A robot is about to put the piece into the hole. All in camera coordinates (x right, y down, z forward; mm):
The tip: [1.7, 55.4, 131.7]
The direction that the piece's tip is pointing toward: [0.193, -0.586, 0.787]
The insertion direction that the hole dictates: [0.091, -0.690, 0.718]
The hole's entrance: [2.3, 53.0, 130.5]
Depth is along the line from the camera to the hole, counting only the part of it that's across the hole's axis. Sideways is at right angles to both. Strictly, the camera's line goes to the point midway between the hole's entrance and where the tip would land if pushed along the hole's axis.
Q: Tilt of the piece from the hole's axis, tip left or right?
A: Right

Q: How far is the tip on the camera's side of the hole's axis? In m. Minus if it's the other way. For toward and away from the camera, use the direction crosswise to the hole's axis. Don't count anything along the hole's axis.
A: -0.003

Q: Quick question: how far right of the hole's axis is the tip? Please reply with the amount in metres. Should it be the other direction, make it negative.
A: 0.000

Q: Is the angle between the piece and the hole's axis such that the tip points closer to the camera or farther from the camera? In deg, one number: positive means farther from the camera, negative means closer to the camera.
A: 7
